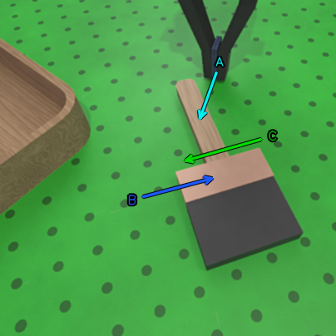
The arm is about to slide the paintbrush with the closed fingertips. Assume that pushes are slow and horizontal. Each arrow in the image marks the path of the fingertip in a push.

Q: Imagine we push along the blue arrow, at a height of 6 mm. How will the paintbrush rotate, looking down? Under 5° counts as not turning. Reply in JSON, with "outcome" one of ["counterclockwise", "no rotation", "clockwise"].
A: {"outcome": "no rotation"}
